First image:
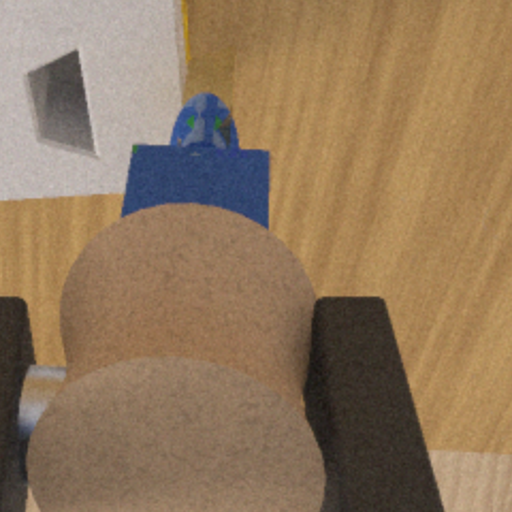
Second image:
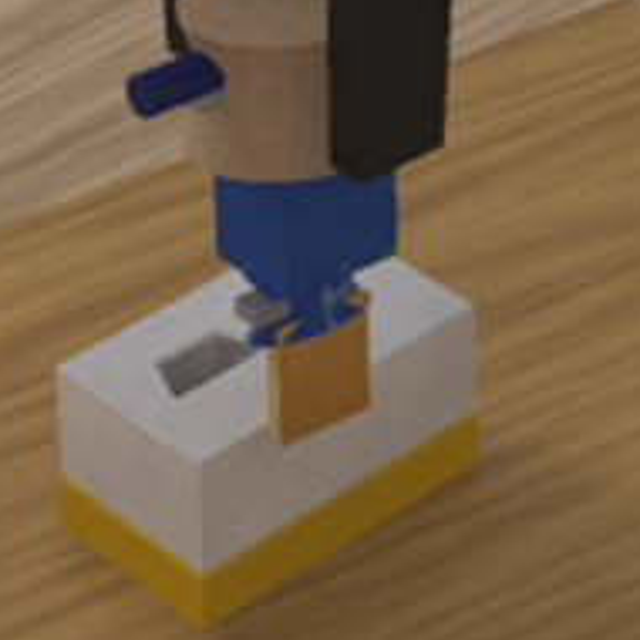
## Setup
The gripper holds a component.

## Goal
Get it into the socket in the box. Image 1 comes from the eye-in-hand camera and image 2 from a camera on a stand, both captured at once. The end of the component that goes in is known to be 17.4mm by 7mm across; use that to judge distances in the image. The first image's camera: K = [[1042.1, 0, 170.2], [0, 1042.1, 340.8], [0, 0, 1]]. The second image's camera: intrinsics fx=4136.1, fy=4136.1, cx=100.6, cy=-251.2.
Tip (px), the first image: (210, 92)
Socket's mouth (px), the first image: (60, 107)
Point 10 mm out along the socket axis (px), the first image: (55, 147)
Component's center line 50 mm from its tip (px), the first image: (189, 324)
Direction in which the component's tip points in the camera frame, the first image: [0.08, -0.72, 0.69]
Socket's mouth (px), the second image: (204, 358)
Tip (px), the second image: (311, 419)
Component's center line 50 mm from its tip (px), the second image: (303, 133)
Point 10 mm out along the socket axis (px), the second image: (202, 306)
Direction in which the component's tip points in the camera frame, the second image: [0.04, 0.91, 0.40]
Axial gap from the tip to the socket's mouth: 0.6 mm
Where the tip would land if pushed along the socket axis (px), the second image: (311, 422)
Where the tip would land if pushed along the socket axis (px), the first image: (210, 89)
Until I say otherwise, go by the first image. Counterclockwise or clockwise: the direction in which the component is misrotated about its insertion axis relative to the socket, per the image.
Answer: clockwise
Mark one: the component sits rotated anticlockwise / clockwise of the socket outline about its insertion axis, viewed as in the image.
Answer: clockwise
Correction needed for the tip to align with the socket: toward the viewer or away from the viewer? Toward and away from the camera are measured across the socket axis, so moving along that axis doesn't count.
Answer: Away
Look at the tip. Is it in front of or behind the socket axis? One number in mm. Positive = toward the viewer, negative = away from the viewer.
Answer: 4.5
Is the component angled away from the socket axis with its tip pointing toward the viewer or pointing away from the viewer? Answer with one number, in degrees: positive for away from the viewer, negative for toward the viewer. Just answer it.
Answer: 2.2
